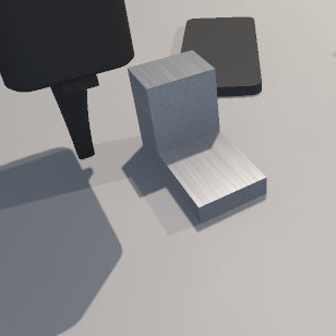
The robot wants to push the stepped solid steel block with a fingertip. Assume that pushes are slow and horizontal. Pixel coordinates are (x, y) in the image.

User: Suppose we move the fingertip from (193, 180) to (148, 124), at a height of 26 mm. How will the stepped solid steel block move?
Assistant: It slides, and turns clockwise by about 40° (seen from above).
